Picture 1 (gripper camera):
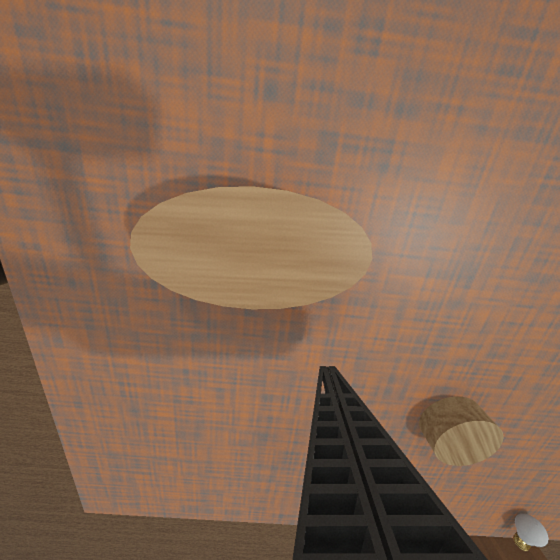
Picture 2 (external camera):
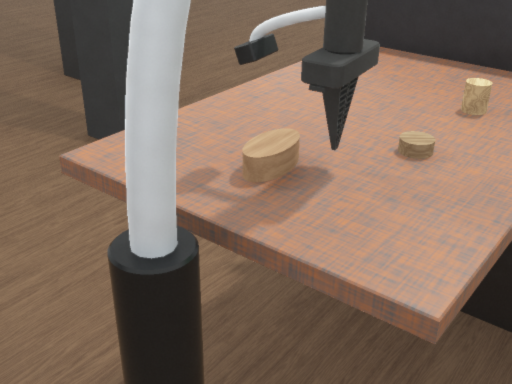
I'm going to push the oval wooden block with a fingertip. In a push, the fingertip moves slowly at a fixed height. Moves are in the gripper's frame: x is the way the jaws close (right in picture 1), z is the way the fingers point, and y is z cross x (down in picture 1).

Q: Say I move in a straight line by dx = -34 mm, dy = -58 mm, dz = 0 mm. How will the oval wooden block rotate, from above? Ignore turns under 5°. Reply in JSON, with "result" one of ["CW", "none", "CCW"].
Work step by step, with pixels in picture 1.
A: The push goes from (327, 369) to (268, 278).
In picture 1, it goes mostly up.
The center of mass is at (256, 245). Projected to the push's height, it's at (254, 249).
The push's line passes through the center of mass.
Pushing up, through the center of mass, slides it with almost no turn.
Answer: {"result": "none"}
